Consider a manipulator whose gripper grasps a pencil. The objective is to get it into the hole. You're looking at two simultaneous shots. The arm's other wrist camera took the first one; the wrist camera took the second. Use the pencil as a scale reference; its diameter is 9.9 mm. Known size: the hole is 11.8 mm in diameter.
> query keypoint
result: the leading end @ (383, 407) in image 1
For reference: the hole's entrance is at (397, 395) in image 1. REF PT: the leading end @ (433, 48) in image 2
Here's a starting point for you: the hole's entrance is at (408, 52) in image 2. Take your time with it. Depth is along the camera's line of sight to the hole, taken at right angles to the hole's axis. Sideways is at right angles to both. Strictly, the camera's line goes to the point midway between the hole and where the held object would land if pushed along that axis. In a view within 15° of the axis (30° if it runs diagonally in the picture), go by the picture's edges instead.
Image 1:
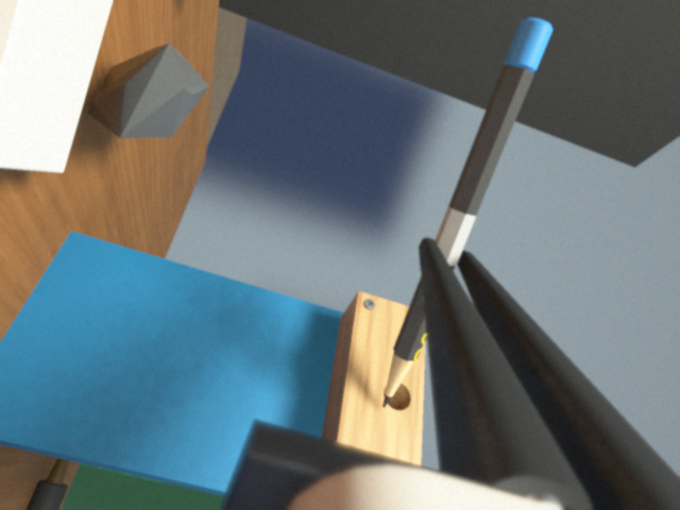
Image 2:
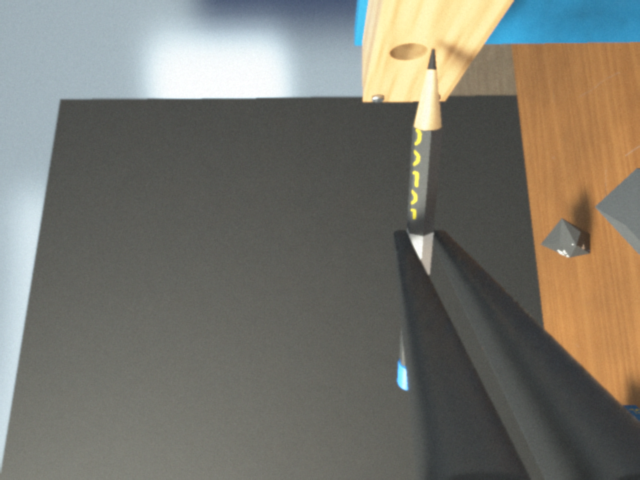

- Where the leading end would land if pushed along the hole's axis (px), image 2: (433, 41)
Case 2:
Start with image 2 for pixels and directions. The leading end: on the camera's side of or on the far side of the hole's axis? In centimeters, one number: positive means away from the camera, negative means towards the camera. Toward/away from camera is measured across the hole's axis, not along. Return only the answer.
-0.56
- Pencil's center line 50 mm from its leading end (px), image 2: (422, 200)
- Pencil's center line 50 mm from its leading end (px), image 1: (430, 290)
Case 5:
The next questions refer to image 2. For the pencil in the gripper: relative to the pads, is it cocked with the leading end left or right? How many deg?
Left, 3°
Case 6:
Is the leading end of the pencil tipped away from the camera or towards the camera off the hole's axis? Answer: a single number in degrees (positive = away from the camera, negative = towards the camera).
-34
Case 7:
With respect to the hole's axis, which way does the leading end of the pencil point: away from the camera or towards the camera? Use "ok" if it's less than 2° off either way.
Towards
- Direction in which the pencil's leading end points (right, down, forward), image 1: [-0.30, 0.91, 0.28]
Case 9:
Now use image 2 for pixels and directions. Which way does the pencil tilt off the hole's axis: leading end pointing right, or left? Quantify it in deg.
Right, 5°
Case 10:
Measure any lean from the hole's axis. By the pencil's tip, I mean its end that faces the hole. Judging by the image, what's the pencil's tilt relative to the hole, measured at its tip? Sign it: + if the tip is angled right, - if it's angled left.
5°
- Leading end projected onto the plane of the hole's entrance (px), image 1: (381, 408)
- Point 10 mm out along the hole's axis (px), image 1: (407, 386)
